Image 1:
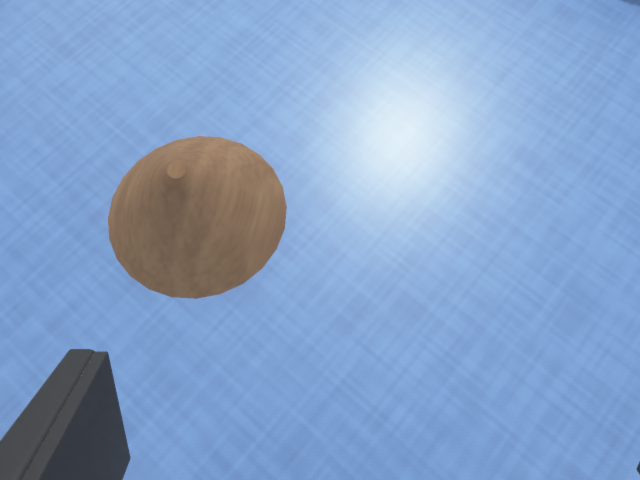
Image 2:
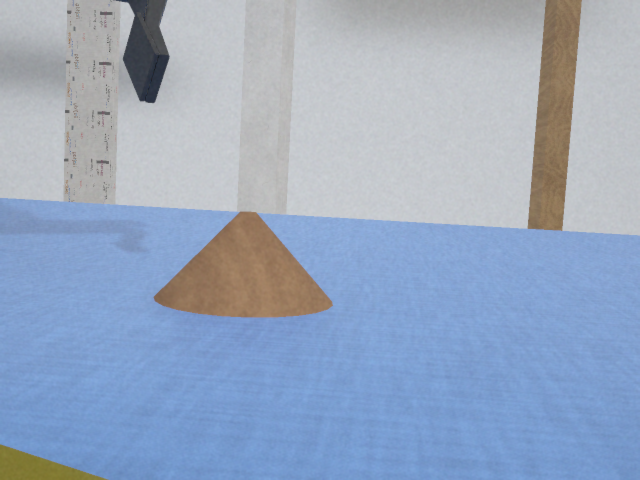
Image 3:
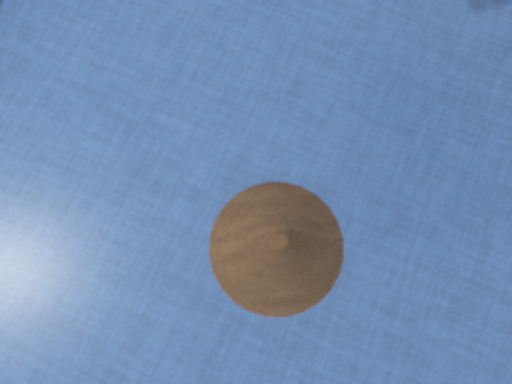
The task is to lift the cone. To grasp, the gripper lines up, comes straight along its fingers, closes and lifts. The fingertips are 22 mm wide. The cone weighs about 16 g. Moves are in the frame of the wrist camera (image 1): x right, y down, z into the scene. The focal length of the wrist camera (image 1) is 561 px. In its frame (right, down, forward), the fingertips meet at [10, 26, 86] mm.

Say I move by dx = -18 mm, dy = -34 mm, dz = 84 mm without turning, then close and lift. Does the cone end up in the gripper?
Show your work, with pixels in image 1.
Open fingertips: [159, 211] and [430, 216]
Their height above the table: 9 mm
Way in: a finger hits the cone at [153, 259].
Answer: No

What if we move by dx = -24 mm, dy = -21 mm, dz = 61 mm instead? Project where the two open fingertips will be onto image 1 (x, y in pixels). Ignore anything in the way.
[110, 258] and [423, 263]

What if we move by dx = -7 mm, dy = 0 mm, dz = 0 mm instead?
[76, 406] and [610, 417]

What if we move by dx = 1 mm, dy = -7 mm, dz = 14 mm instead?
[153, 343] and [612, 352]

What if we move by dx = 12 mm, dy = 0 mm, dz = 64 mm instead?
[251, 335] and [557, 341]
